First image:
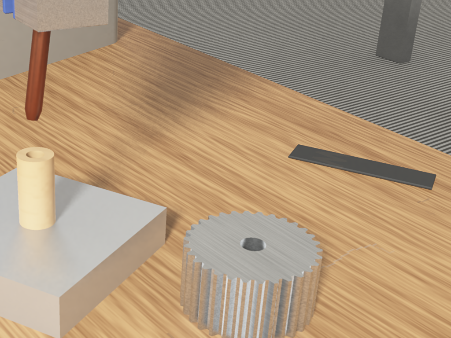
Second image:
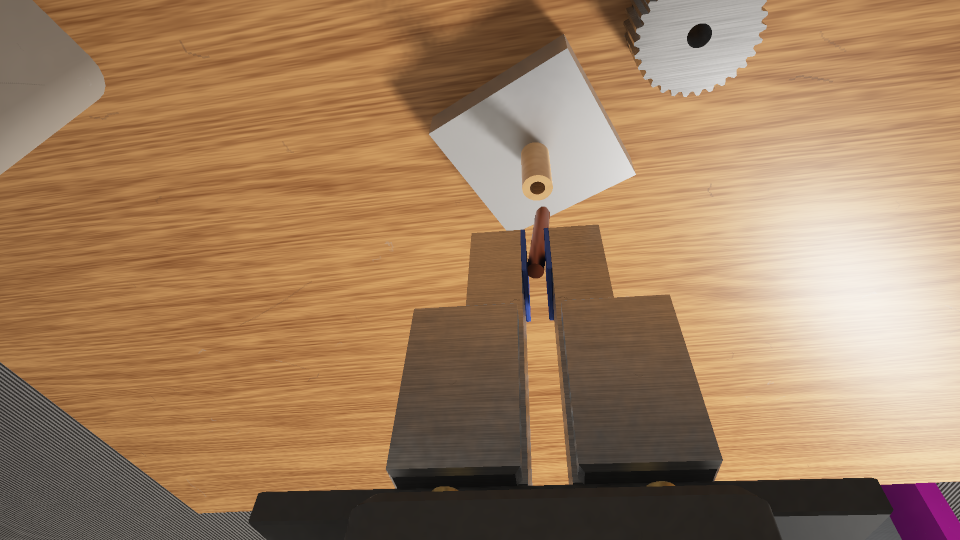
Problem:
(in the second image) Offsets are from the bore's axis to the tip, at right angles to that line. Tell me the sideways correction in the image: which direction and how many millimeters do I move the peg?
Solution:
Left, 1.4 mm
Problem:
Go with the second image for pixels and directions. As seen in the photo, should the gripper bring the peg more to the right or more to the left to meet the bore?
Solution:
It should bring it more to the left.
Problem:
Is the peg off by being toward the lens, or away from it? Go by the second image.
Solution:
Away from the lens, 1.3 mm.
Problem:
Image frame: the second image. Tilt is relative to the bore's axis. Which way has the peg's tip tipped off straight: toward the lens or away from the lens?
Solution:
Away from the lens, by 11°.
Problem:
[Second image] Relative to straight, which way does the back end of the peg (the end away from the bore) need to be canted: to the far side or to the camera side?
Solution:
Far side
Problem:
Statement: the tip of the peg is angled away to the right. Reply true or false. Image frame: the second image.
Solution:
true
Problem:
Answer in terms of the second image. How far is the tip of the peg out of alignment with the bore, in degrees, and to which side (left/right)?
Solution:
6 degrees, right
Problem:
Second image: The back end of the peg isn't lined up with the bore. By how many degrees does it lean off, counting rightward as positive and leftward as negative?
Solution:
-6°
